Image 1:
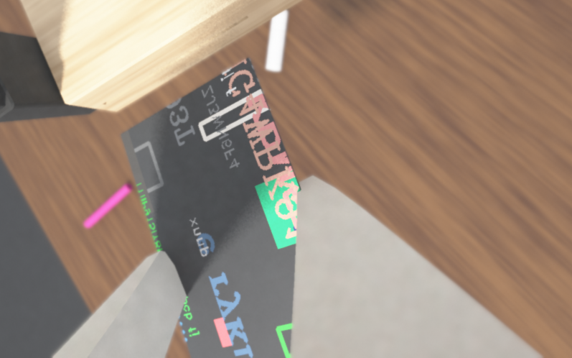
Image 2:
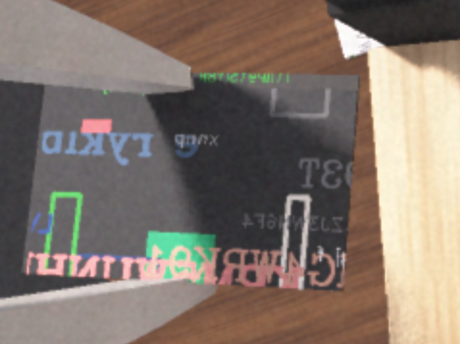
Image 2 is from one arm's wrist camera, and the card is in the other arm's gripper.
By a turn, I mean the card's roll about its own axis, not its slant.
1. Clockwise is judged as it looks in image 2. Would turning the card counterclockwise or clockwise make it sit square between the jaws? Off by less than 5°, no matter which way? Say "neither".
Counterclockwise

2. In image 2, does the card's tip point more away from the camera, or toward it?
Toward

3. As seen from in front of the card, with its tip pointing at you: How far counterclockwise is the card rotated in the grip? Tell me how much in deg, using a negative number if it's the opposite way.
-13

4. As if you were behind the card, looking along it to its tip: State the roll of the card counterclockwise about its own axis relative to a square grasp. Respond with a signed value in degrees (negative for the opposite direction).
13
